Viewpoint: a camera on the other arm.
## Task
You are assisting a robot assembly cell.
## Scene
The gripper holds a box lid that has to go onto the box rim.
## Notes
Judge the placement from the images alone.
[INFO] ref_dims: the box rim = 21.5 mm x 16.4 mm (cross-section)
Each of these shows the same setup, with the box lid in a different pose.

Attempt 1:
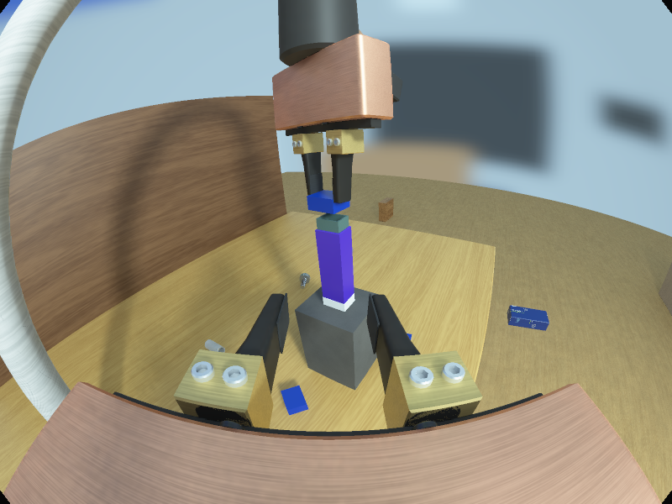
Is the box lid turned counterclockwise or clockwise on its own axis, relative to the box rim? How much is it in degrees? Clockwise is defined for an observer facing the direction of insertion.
5° clockwise
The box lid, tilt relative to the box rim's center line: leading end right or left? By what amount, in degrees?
0°
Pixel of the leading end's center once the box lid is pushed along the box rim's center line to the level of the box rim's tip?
(329, 216)

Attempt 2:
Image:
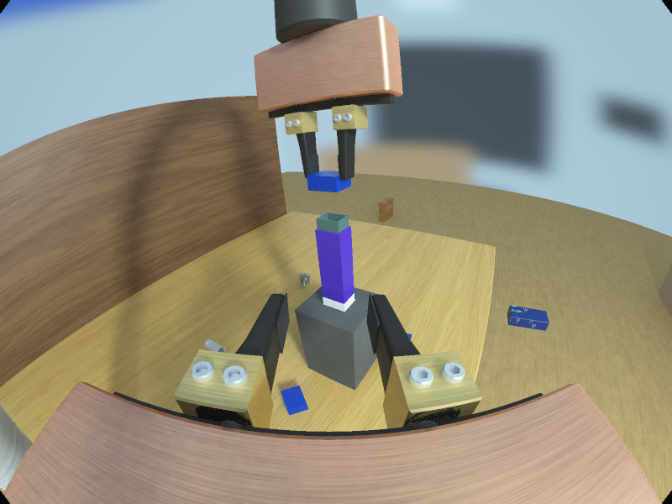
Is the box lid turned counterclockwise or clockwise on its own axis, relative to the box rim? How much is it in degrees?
0°
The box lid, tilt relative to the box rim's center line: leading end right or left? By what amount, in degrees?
0°
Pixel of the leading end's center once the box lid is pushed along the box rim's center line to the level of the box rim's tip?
(332, 217)

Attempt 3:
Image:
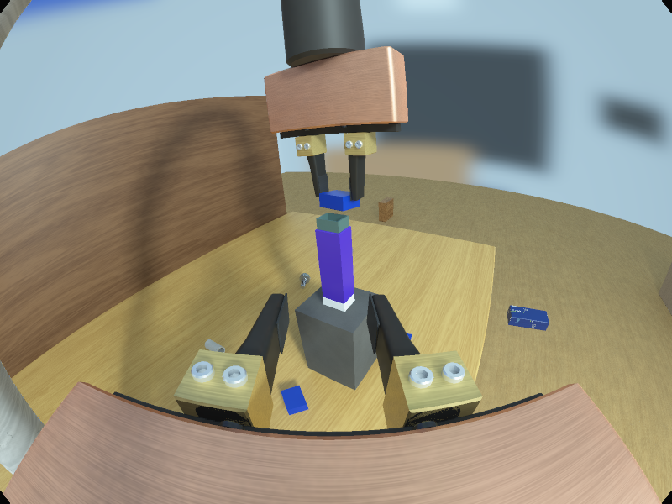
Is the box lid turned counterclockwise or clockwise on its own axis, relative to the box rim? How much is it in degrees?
10° clockwise
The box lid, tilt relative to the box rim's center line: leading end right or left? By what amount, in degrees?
2° left
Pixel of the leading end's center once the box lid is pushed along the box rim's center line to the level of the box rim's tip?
(340, 212)

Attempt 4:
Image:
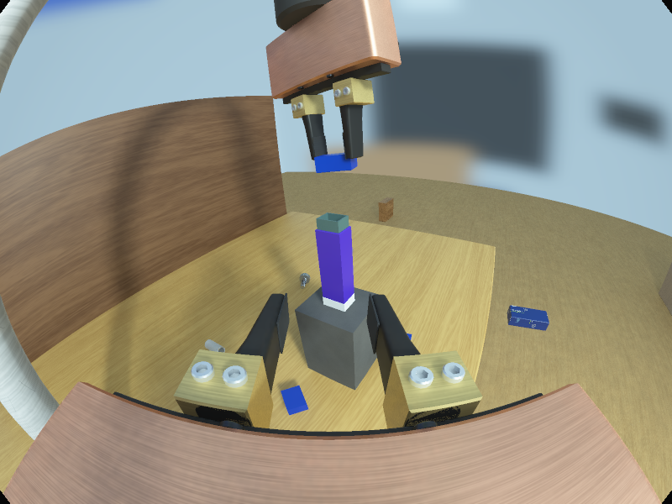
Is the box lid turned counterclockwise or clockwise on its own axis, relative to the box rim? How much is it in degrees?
17° counterclockwise
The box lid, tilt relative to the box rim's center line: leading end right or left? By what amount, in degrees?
3° right
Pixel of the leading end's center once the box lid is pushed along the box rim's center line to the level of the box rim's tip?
(341, 218)

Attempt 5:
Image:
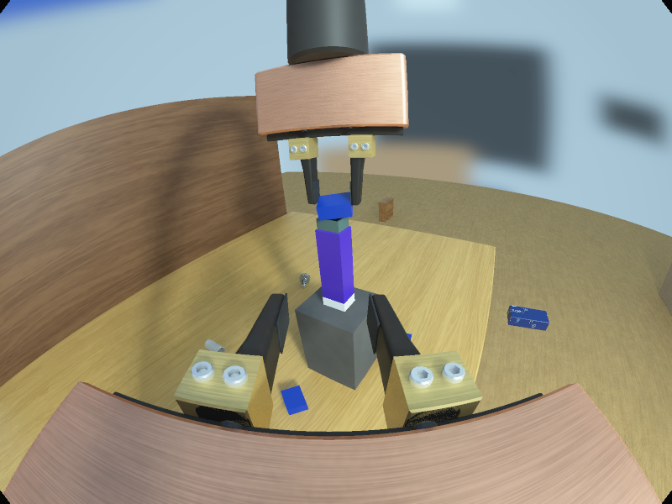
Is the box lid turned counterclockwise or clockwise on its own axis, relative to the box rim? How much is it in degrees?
27° counterclockwise
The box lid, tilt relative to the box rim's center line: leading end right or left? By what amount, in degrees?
7° right
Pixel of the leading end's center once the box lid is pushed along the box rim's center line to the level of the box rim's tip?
(337, 216)

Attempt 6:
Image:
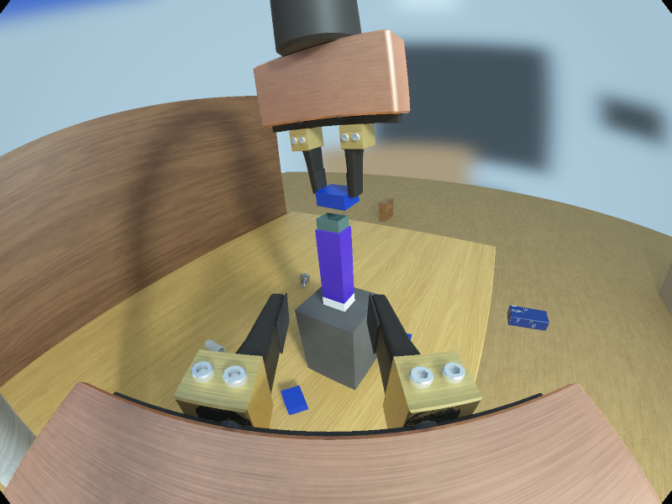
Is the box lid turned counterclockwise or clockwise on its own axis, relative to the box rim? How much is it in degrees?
2° clockwise
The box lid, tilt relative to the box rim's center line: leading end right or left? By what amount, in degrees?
1° right
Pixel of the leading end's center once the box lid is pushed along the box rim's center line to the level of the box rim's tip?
(339, 216)

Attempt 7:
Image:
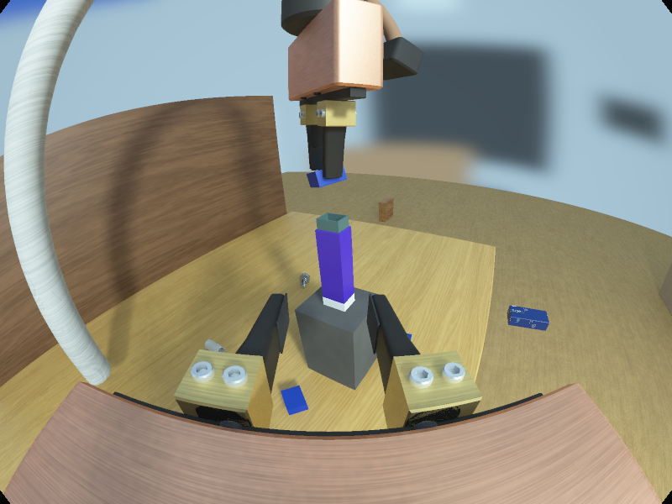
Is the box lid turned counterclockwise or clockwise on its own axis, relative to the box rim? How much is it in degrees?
36° clockwise
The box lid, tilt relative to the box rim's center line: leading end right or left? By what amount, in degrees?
11° right
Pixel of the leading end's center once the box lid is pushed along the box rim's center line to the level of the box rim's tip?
(330, 218)

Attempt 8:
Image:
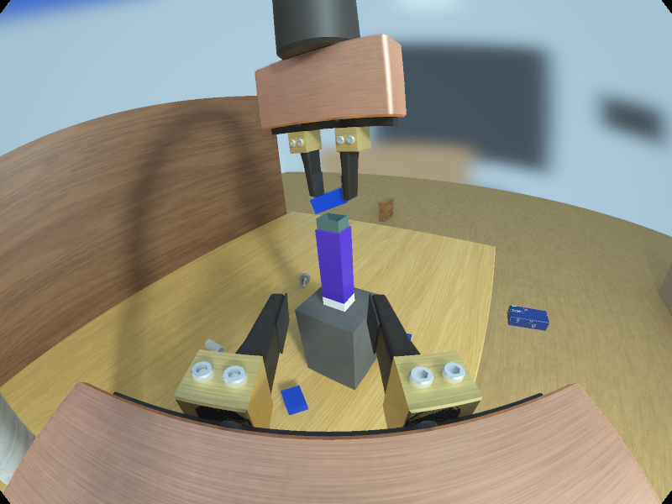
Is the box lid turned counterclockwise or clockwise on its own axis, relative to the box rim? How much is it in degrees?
23° counterclockwise
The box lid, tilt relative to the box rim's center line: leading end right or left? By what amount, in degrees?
18° right
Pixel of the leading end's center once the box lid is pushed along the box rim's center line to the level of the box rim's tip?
(334, 217)
